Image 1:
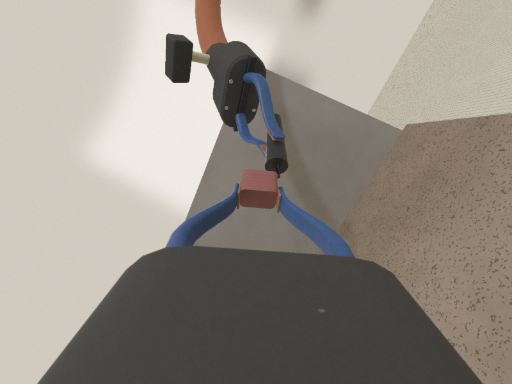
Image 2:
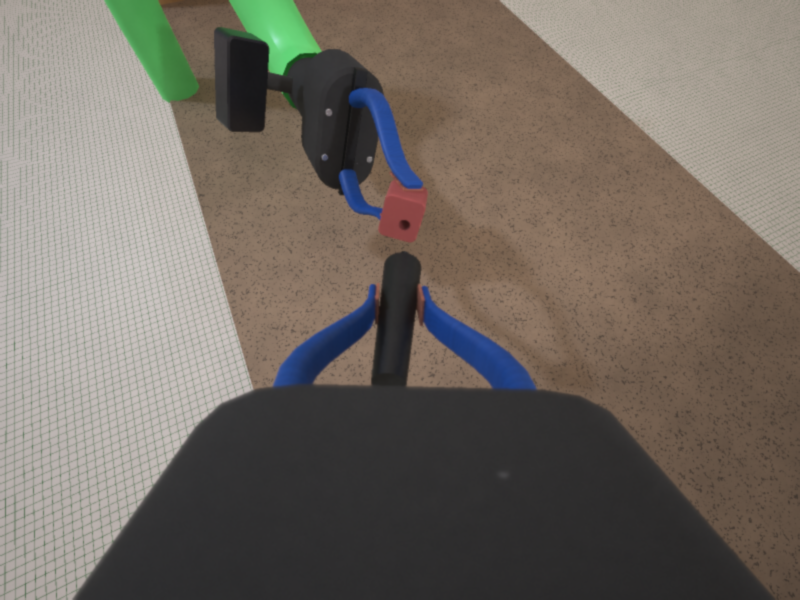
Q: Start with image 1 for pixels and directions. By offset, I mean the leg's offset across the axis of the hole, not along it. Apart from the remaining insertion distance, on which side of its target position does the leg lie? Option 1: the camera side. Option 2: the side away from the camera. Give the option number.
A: 2
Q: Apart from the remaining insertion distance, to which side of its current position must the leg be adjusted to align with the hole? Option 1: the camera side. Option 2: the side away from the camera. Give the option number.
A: 1
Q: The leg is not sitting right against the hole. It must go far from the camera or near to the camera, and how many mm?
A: Near to the camera, by 5.9 mm.
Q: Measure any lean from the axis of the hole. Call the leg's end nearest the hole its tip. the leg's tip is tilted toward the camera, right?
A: yes
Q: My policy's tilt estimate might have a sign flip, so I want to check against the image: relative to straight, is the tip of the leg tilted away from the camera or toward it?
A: The tip is tilted toward the camera.
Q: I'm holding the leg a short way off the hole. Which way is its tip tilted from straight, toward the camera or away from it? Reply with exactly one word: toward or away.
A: toward
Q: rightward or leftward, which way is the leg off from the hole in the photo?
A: rightward
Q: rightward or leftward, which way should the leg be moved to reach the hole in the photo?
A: leftward
